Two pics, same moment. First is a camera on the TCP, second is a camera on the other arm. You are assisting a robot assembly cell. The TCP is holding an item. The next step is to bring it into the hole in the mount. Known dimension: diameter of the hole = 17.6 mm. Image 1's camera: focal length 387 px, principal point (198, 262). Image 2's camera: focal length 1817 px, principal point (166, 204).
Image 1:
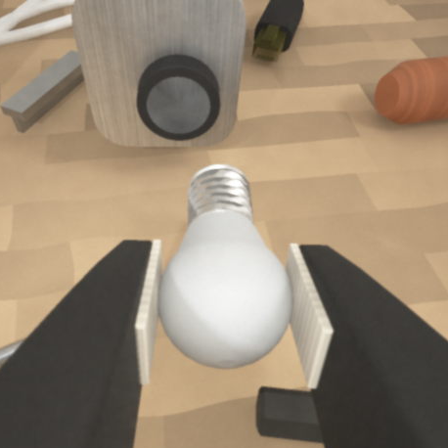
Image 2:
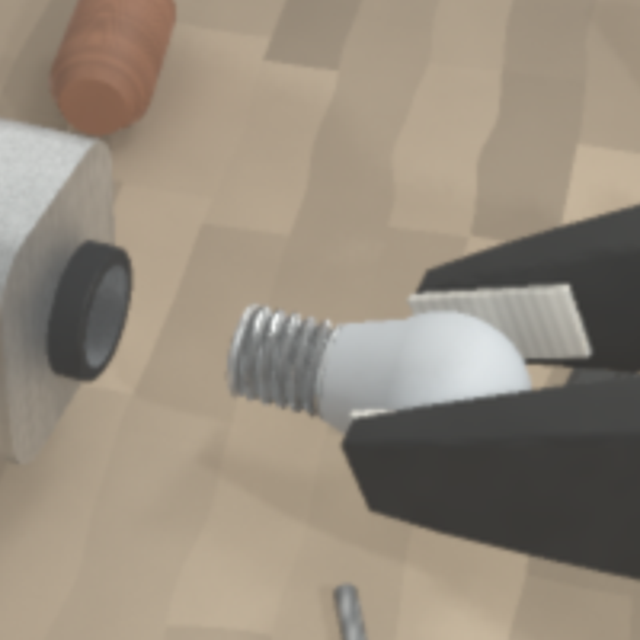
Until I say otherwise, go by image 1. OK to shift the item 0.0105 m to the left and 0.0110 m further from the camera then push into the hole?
Not yet. That move goes the wrong way. Move the item 0.0105 m to the left and 0.0110 m nearer to the camera. Then push it straight in.
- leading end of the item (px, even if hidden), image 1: (218, 186)
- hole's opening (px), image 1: (178, 107)
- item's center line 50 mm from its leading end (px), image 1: (227, 363)
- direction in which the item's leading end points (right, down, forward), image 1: [0.00, -0.81, 0.58]
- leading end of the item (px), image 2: (242, 348)
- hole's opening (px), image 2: (106, 315)
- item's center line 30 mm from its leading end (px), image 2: (410, 391)
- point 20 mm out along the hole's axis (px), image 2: (218, 344)
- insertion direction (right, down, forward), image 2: [-0.93, -0.22, 0.30]
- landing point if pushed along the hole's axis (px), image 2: (133, 320)
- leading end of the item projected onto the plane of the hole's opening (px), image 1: (215, 138)
